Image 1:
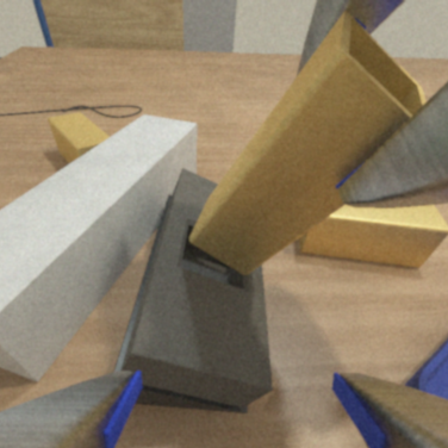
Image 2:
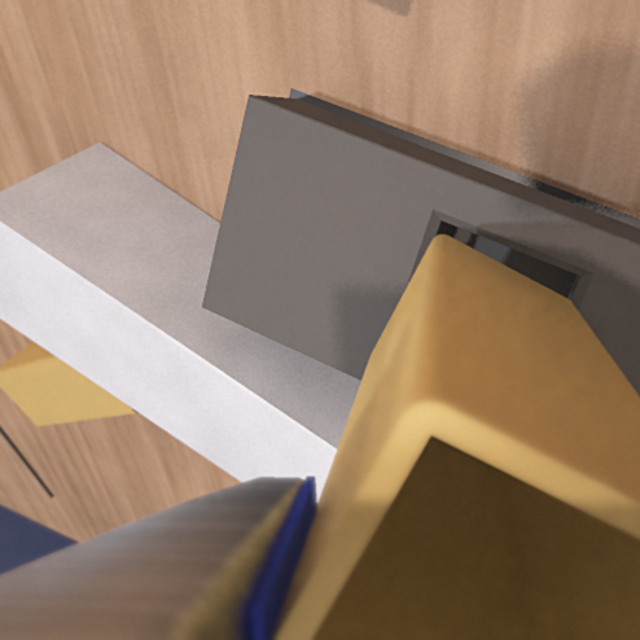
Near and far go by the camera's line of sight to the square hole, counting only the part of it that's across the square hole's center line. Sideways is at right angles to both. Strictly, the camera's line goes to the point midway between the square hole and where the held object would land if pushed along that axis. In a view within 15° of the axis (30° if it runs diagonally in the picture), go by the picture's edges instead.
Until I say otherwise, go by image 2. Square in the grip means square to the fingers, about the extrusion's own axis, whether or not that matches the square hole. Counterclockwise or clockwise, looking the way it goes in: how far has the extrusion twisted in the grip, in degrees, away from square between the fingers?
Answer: clockwise, 29 degrees
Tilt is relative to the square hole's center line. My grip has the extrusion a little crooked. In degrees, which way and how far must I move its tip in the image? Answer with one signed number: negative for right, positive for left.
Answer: -14°
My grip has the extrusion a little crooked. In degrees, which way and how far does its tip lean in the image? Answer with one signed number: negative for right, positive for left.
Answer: 14°
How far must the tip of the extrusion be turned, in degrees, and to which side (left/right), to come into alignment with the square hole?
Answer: 14 degrees, right
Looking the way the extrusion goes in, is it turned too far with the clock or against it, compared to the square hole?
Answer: With it
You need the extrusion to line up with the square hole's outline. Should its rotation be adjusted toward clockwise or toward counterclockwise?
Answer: It should be adjusted toward counterclockwise.
